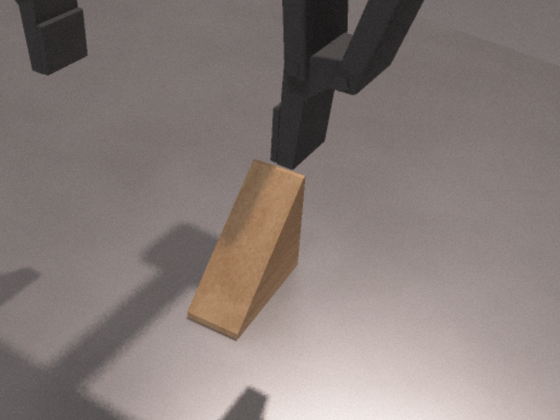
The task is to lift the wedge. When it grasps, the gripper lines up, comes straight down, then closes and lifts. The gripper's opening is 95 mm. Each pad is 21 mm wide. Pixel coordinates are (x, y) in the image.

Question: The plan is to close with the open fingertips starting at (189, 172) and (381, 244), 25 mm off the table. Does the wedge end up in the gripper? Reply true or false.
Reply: true
